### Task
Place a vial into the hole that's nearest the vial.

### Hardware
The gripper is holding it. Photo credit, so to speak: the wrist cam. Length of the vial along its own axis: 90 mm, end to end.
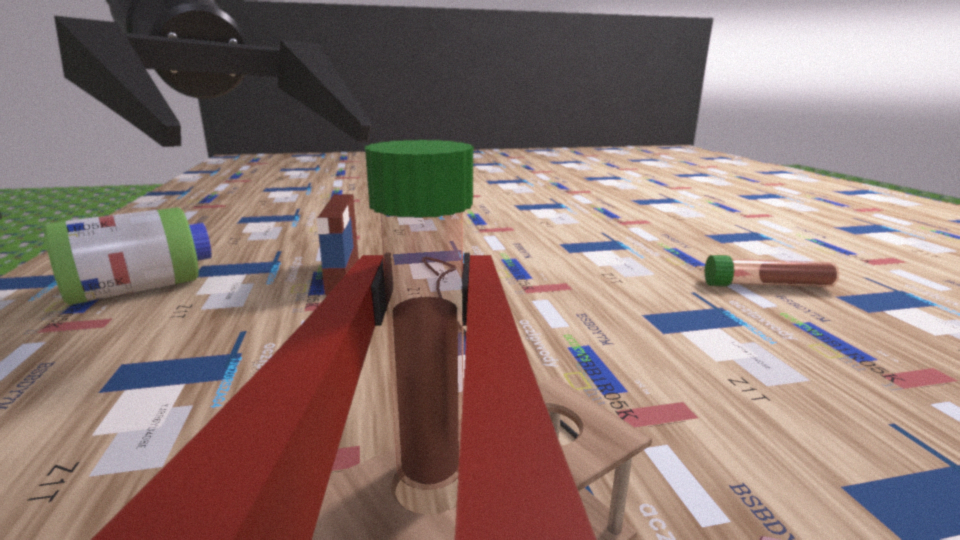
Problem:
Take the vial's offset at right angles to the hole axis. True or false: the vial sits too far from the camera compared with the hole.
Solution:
True
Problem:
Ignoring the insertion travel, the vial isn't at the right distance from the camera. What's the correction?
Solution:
Bring it closer to the camera.
